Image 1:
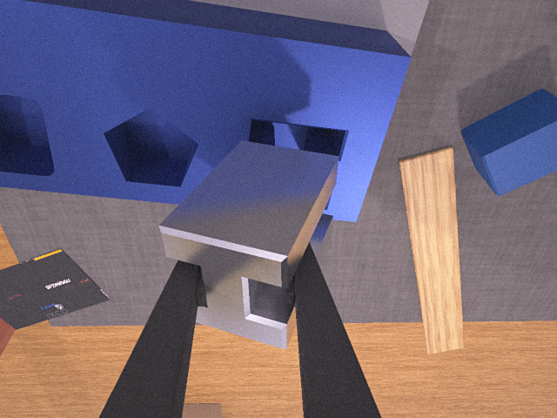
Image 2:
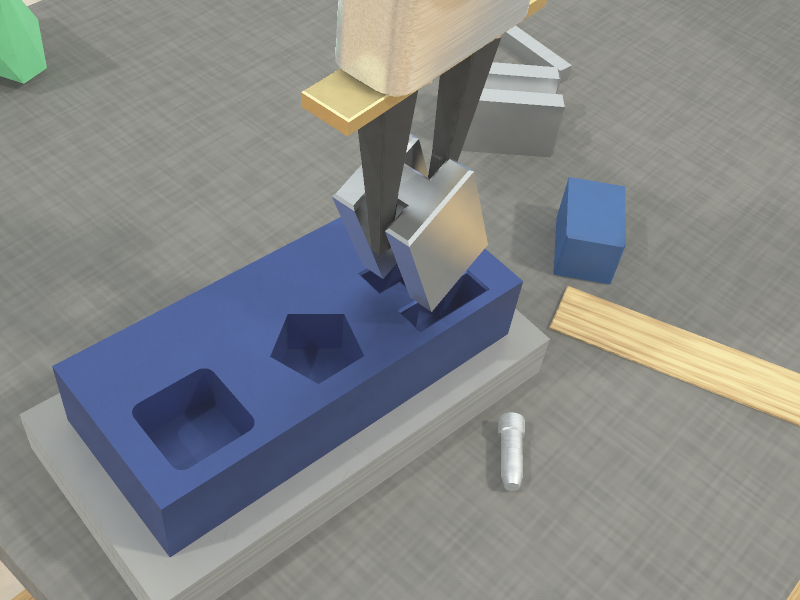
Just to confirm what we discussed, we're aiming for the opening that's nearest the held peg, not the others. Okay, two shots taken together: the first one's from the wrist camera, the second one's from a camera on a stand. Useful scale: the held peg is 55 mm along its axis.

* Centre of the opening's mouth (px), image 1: [291, 167]
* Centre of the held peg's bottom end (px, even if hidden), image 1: [289, 189]
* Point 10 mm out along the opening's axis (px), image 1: [292, 181]
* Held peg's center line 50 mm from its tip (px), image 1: [232, 280]
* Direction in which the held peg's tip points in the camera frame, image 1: [0.34, -0.55, 0.77]
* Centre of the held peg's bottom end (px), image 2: [425, 256]
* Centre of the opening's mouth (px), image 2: [424, 281]
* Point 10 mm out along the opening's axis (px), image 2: [427, 264]
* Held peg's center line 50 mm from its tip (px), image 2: [404, 189]
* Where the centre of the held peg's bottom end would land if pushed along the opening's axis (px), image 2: [420, 283]
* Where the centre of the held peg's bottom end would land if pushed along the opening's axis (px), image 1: [287, 167]
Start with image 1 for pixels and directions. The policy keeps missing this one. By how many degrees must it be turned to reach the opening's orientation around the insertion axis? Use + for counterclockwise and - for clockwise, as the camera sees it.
-9°
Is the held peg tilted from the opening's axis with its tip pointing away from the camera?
Yes
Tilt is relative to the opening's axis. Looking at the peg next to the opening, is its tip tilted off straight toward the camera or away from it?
Its tip is tilted off away from the camera.
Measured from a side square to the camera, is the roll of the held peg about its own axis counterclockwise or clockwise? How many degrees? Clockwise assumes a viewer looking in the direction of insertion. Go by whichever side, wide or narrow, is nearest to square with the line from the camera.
Counterclockwise, 26°
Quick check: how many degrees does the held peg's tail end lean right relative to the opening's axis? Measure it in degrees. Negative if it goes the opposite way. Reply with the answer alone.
-21
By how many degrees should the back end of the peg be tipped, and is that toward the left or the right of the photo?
21°, toward the right.
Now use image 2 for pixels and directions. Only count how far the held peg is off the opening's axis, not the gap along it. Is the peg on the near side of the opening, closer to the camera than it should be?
Yes
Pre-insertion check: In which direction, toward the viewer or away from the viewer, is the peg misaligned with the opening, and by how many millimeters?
Toward the viewer, 1.3 mm
